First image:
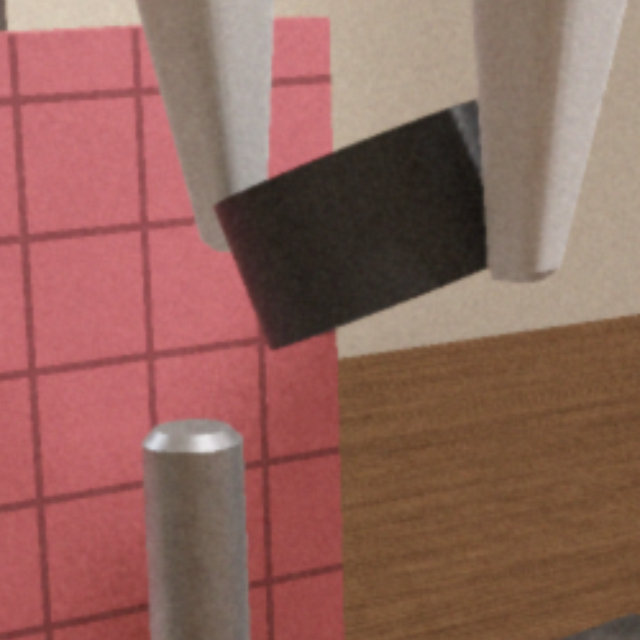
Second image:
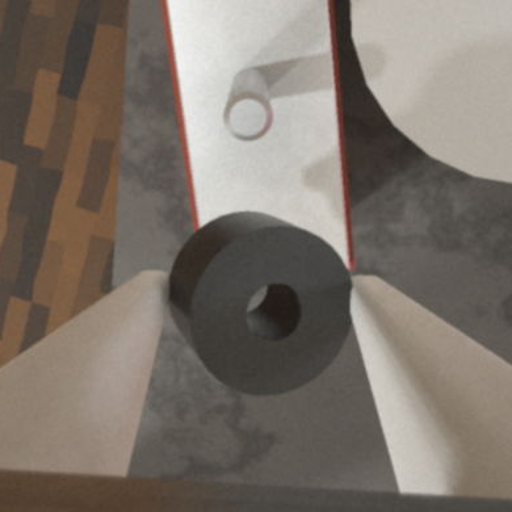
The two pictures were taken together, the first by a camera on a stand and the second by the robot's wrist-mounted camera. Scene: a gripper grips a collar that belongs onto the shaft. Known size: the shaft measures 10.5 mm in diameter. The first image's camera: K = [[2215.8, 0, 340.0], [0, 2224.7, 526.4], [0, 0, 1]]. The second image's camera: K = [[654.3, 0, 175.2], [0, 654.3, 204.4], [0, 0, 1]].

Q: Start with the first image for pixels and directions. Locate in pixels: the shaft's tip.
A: [191, 427]

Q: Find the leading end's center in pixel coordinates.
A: [404, 298]

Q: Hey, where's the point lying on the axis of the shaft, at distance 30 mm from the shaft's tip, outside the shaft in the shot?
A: [179, 132]

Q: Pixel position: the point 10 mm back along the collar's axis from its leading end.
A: [372, 214]

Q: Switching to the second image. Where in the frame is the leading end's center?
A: [242, 287]

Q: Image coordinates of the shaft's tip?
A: [248, 117]

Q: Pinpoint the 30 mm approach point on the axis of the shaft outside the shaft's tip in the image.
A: [247, 144]

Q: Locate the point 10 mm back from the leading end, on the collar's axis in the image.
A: [260, 300]

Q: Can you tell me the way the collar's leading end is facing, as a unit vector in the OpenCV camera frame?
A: [-0.25, -0.15, 0.96]

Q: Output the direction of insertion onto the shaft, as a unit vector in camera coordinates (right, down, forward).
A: [0.11, -0.27, 0.96]

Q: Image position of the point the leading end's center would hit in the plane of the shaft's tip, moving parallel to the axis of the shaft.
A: [243, 272]

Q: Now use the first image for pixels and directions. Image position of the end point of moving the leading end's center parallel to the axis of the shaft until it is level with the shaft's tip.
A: [405, 371]

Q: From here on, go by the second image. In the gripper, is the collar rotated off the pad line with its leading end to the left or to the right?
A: left

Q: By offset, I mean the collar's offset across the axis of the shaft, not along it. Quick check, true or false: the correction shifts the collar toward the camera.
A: True

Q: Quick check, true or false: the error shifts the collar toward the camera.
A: False

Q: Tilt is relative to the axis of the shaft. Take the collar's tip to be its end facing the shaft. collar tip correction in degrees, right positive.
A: 21

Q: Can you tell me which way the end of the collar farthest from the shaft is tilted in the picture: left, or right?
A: Right

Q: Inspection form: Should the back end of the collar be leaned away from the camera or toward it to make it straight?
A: The back end should be leaned 7° away from the camera.

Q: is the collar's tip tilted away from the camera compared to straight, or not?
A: yes

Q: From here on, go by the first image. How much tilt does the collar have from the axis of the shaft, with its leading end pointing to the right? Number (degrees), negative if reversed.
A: 20

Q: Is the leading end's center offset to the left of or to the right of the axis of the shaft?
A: right
